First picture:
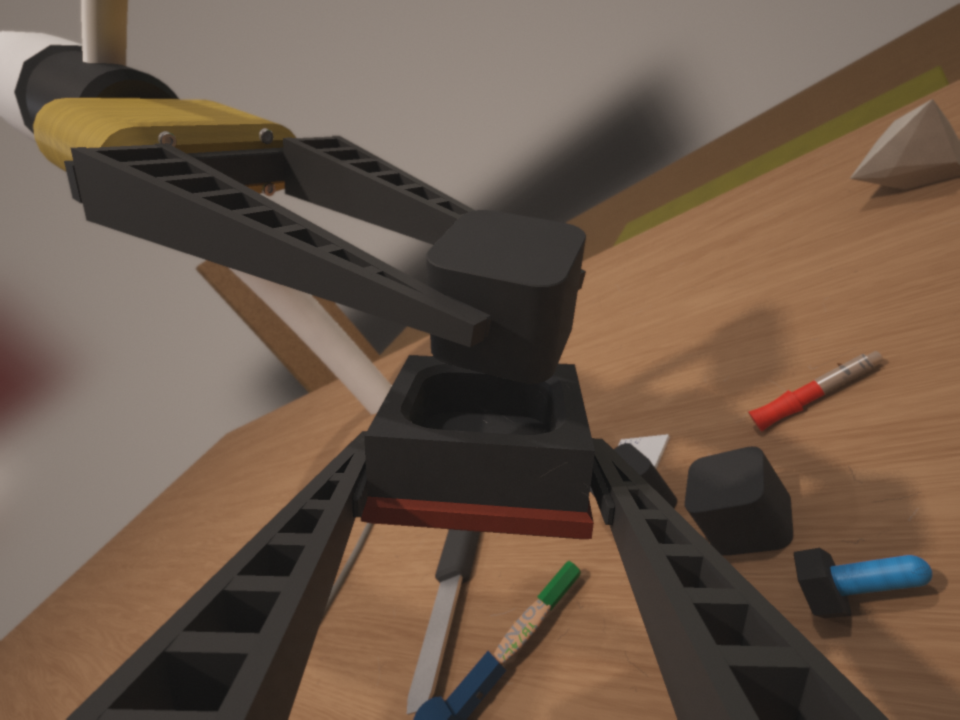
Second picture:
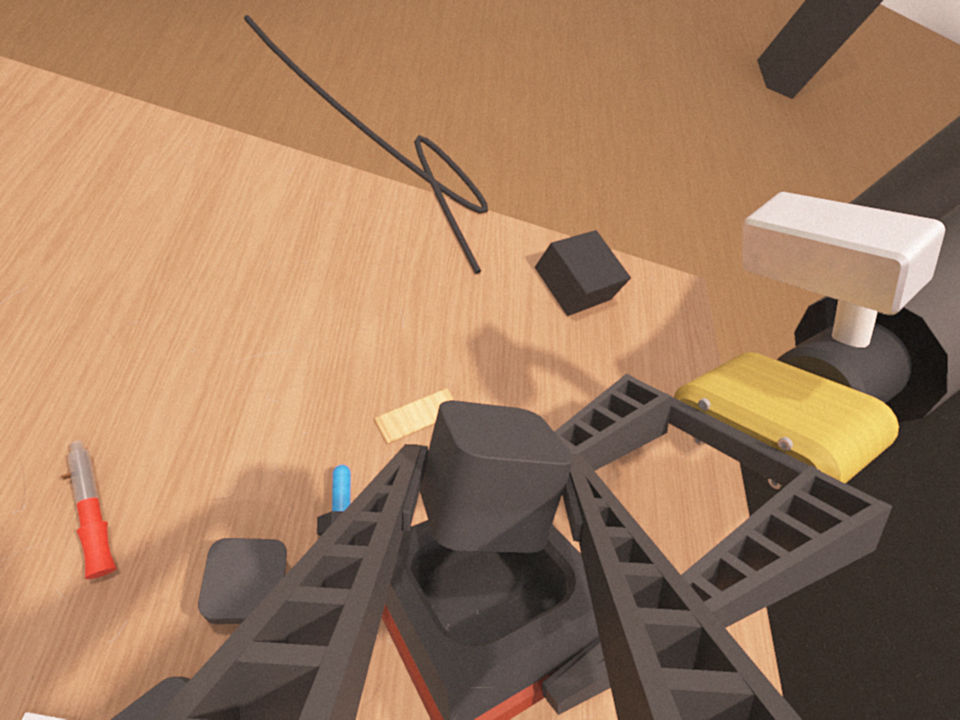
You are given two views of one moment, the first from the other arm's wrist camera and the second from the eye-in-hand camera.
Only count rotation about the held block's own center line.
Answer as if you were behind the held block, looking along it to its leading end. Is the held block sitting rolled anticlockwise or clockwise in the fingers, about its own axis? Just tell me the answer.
Anticlockwise

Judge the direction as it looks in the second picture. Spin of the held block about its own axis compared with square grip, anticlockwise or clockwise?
Anticlockwise

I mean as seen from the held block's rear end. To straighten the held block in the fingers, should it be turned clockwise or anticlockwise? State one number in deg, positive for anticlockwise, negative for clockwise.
-17

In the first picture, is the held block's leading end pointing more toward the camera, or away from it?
Away
